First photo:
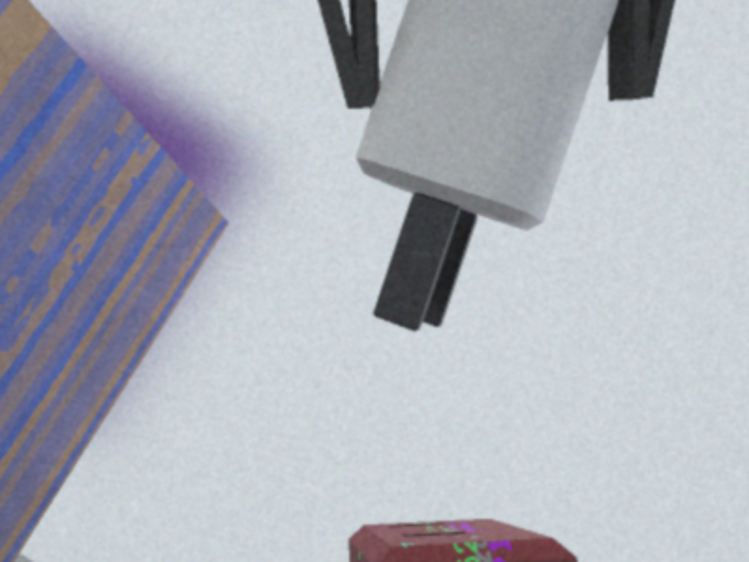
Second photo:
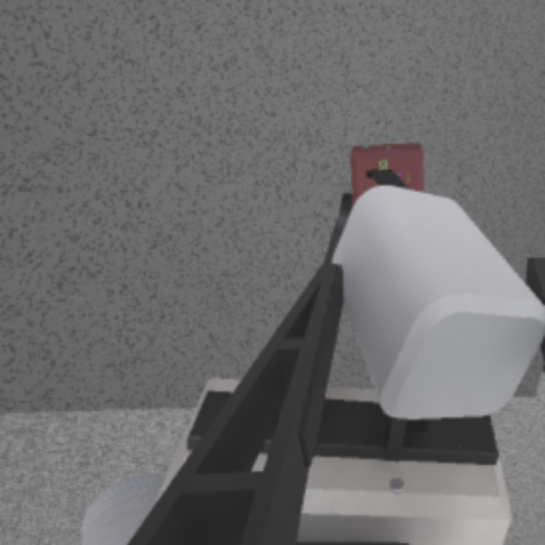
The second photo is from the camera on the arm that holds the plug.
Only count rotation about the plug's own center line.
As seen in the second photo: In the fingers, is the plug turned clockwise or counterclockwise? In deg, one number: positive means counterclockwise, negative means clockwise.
-26
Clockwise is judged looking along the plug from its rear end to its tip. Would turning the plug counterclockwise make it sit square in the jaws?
Yes
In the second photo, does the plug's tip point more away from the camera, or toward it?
Away
